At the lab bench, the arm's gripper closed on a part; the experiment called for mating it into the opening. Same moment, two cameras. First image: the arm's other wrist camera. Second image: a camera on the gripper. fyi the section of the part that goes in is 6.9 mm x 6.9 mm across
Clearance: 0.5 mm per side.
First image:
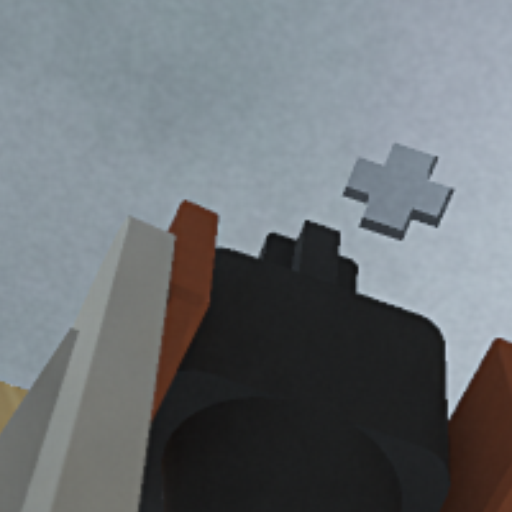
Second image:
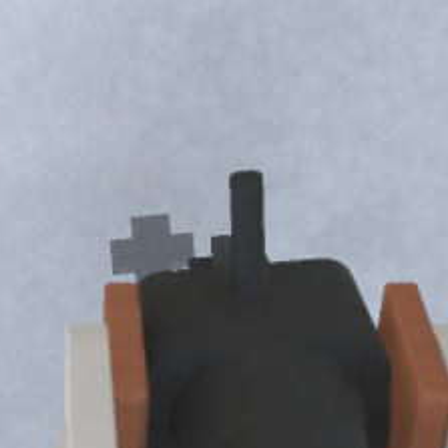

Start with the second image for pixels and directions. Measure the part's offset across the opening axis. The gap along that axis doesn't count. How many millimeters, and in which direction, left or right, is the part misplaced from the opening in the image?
6 mm, right
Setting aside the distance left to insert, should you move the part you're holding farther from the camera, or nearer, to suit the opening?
Farther
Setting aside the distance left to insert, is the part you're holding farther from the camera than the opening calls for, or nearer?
Nearer
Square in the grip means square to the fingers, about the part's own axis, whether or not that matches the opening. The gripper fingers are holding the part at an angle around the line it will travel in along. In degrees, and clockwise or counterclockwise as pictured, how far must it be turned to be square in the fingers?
5.1 degrees, clockwise
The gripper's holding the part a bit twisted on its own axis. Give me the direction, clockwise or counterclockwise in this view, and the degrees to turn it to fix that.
Clockwise, 5.1°
